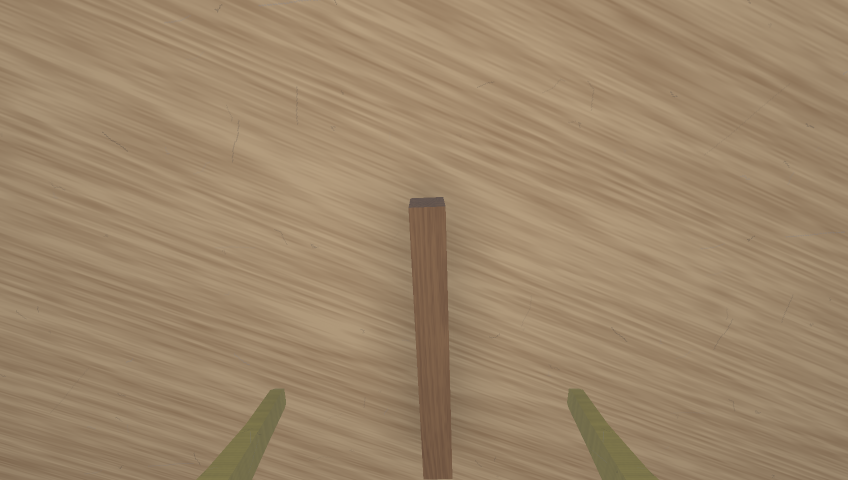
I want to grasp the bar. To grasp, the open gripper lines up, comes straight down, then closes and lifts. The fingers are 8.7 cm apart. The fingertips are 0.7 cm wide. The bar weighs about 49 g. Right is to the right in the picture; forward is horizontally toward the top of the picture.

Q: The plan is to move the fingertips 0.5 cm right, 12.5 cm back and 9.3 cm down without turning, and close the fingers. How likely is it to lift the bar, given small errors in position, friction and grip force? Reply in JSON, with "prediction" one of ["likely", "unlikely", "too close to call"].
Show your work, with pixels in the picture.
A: Open fingertips: (366, 457) and (501, 457)
Their height above the table: 1.8 cm
Way in: clear.
The fingers overlap it by 0.8 cm from their tips.
Width at the pads: 1.7 cm
Once gripped, the pads press on it head-on.
Weight: about 49 g
Center of mass: (432, 346), 7.8 cm horizontally from the middle of where it's gripped
The pads can hold that.
Answer: {"prediction": "likely"}

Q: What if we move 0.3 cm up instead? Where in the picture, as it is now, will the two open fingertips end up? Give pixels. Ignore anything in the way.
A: (281, 403) and (571, 403)
